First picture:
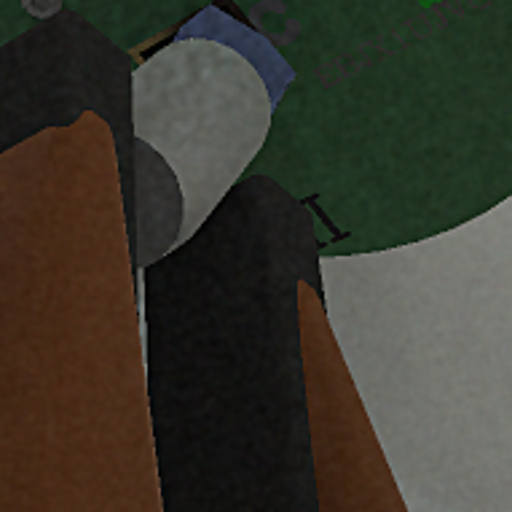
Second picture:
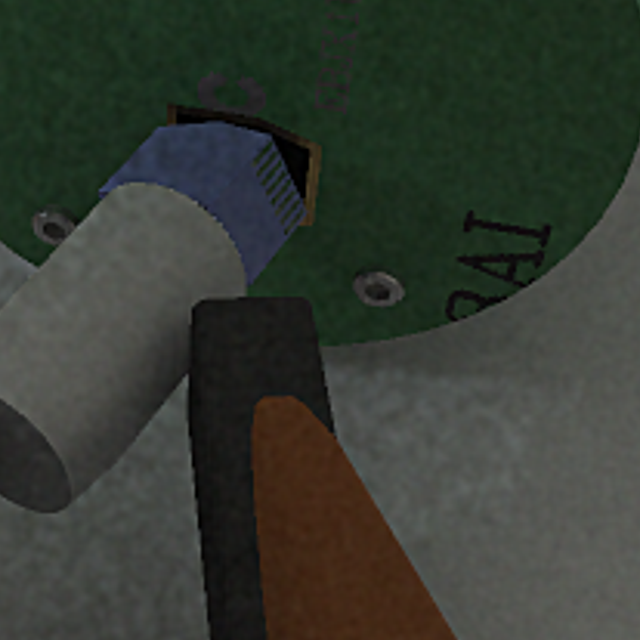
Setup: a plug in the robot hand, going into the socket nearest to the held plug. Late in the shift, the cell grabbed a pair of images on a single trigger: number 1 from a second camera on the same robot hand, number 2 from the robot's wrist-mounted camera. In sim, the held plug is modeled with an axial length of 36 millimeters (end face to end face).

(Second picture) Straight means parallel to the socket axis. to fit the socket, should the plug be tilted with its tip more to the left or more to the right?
left
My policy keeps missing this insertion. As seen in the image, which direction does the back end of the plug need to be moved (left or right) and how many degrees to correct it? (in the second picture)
Right, 18 degrees
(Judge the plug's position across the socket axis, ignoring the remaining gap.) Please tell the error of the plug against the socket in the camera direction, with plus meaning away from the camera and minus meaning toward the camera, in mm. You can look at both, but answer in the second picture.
-3.0 mm
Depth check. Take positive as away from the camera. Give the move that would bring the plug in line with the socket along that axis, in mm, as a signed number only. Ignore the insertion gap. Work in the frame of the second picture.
+3.0
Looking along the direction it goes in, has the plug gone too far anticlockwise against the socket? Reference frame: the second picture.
Yes
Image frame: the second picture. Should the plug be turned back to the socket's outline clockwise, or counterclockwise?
clockwise
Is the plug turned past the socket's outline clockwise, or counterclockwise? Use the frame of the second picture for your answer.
counterclockwise
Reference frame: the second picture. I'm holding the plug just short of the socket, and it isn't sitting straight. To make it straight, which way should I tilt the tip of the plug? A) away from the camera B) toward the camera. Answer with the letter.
A
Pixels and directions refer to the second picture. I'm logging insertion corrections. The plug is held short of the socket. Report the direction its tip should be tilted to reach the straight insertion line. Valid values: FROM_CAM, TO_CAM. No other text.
FROM_CAM
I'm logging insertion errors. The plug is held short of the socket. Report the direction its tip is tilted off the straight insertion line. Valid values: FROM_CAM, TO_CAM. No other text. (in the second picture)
TO_CAM
